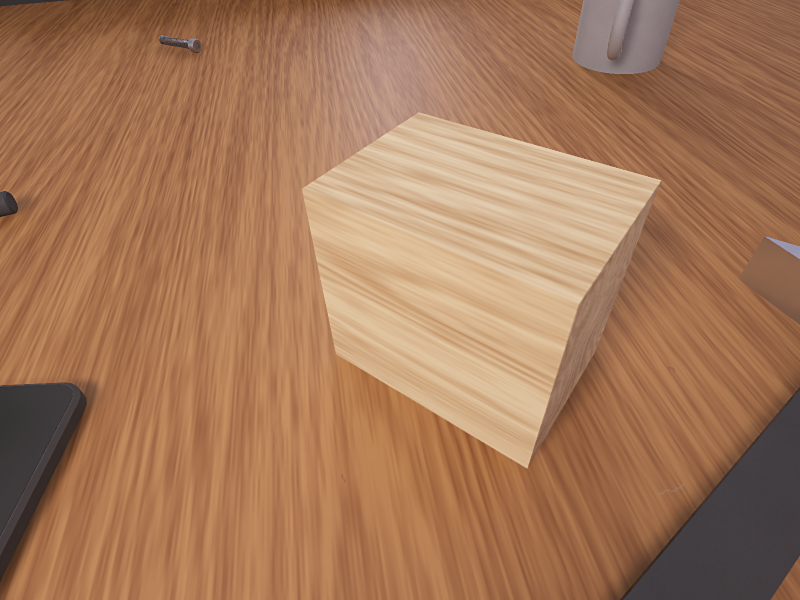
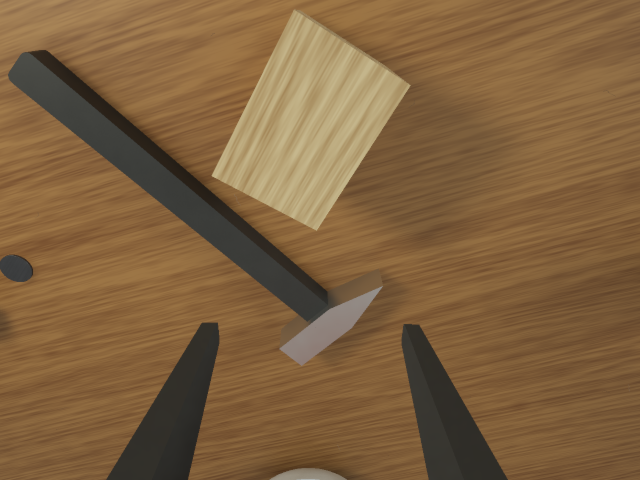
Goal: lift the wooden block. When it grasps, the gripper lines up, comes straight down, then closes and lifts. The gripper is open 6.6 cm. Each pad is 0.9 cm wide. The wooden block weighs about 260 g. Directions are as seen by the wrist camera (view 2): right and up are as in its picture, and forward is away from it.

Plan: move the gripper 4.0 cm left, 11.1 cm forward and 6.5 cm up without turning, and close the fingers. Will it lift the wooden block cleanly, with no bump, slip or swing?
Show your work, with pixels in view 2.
Open fingertips: (194, 187) and (302, 189)
Their height above the table: 4.1 cm
Way in: a finger hits the wooden block at (300, 208).
Answer: No.

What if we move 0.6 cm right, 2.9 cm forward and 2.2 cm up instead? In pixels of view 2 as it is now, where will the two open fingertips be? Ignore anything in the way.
(247, 263) and (403, 265)

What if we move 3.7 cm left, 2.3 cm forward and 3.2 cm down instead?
(142, 396) and (303, 397)

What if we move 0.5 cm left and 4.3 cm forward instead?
(228, 311) and (373, 313)

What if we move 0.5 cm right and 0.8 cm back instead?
(228, 335) and (421, 337)

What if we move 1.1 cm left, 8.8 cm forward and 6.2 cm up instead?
(236, 187) and (354, 189)

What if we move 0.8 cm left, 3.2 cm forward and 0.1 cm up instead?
(216, 313) and (369, 315)

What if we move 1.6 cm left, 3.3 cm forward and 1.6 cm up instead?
(198, 277) and (350, 278)

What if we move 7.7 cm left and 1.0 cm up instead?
(4, 303) and (189, 305)
